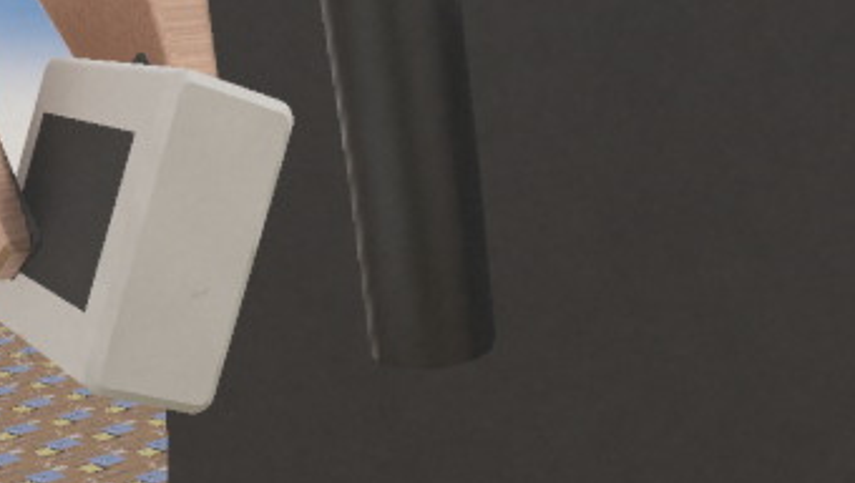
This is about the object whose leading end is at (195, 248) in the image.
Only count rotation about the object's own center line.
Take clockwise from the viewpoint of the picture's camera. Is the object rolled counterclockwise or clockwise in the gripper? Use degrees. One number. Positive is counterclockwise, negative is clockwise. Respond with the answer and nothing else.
-23
